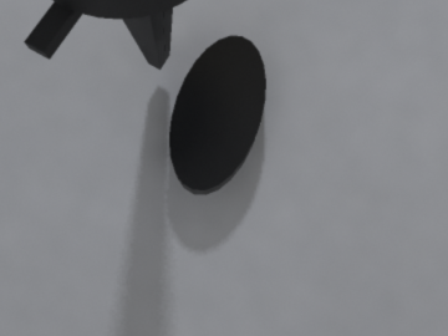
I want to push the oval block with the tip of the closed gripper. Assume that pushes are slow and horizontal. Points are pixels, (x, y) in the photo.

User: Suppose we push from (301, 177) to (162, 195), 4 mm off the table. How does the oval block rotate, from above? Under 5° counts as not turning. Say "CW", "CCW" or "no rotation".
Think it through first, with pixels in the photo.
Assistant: In the photo, it goes mostly left.
The center of mass is at (218, 113).
The push's line passes below the center of mass.
Pushing left, below the center of mass, turns it clockwise.
Answer: CW
